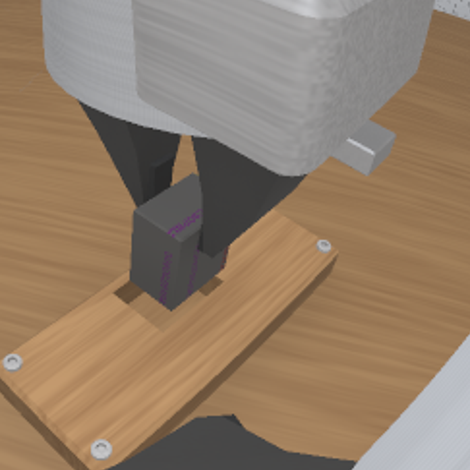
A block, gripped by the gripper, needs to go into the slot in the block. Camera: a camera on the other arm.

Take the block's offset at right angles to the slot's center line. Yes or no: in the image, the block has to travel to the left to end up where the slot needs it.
Yes
